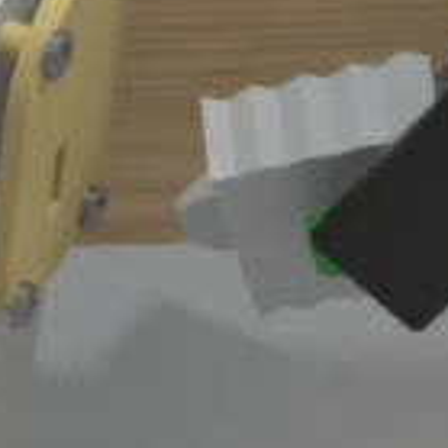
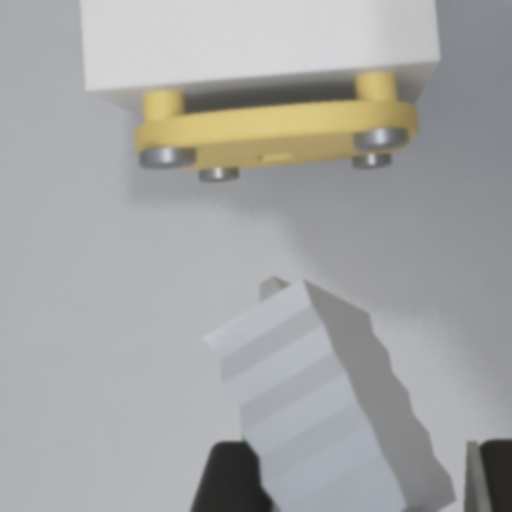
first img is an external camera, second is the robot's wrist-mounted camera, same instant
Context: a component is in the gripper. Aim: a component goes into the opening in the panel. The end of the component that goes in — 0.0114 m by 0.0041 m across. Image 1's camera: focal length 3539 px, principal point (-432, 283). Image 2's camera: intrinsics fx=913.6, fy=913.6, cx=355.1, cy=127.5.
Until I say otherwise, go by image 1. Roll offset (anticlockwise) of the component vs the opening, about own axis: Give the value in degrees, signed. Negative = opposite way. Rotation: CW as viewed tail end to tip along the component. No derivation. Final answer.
14
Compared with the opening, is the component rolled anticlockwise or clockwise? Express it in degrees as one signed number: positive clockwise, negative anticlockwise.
-14
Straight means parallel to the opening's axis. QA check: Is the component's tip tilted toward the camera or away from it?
The tip is tilted 3° toward the camera.
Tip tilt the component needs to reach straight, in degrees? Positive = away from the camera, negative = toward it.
+3°
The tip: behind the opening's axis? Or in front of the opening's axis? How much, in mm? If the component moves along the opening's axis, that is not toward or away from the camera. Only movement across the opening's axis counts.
1.5 mm in front
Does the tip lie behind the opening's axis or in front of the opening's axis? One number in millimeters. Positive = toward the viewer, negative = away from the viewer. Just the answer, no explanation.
1.5
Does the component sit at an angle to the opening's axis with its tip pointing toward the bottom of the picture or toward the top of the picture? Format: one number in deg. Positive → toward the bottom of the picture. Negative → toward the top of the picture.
31
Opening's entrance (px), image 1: (58, 178)
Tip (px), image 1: (181, 220)
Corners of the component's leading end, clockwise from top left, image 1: (175, 198), (187, 229), (188, 242), (176, 211)
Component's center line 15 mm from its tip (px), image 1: (289, 197)
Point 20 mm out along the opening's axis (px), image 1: (192, 222)
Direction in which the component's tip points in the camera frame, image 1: [-0.93, 0.21, 0.30]
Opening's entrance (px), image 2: (274, 157)
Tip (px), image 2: (275, 283)
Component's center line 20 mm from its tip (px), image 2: (331, 407)
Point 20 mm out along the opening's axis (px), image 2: (285, 290)
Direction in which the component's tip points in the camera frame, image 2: [-0.43, -0.79, 0.44]
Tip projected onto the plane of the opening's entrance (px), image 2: (265, 158)
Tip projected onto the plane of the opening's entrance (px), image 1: (55, 178)
